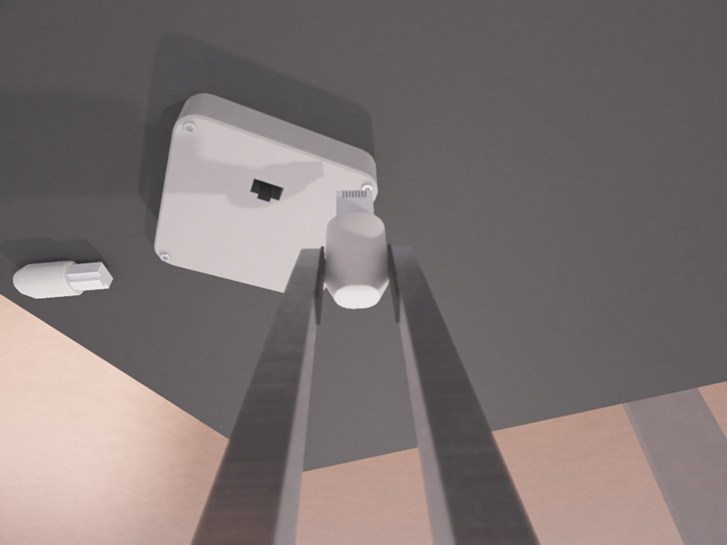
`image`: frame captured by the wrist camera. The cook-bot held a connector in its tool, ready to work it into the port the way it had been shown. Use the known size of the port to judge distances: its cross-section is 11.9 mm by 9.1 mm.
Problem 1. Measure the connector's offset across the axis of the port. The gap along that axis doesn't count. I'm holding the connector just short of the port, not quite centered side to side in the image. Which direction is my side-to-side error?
Rightward.
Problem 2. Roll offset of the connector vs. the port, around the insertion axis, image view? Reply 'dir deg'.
ccw 24
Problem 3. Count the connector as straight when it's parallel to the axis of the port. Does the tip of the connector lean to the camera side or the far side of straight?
It leans to the camera side, by 2°.
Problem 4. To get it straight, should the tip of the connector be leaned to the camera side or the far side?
Lean it 2° to the far side.
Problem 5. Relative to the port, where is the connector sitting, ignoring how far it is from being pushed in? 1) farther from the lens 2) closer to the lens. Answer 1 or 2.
2
